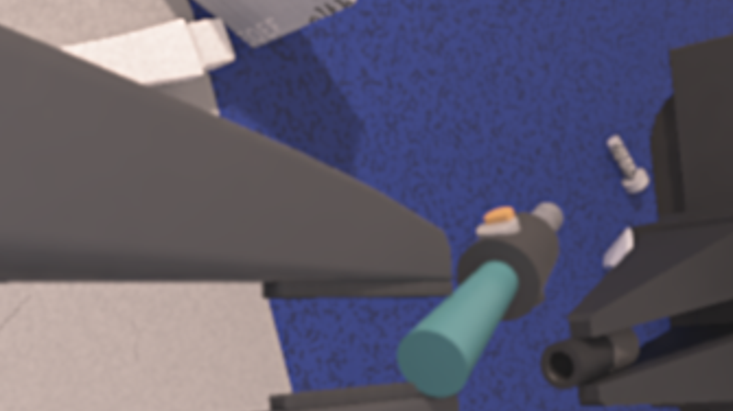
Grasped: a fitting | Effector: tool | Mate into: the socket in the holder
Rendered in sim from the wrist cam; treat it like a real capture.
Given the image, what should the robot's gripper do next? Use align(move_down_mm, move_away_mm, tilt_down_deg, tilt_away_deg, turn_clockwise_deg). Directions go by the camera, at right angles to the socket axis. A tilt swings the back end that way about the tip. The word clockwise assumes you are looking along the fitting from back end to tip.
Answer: align(27.5, 8.9, -20, 8, 0)
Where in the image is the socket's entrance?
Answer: (560, 366)
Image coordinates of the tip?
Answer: (548, 216)
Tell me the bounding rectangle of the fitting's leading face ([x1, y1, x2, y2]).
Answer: [534, 202, 563, 231]
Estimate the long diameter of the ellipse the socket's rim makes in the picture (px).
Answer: 30 px
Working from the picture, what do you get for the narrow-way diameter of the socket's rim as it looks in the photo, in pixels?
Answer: 25 px
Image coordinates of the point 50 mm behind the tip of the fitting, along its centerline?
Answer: (443, 349)
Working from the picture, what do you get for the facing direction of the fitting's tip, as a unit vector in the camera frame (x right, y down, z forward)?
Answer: [0.36, -0.52, 0.77]
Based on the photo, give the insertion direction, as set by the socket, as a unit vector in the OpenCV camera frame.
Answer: [0.60, -0.23, 0.77]
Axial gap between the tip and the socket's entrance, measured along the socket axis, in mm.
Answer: 4.7 mm
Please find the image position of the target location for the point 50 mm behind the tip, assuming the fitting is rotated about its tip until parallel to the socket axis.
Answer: (360, 245)
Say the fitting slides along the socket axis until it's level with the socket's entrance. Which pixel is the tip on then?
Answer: (562, 214)
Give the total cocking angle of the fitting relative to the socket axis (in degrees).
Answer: 22°
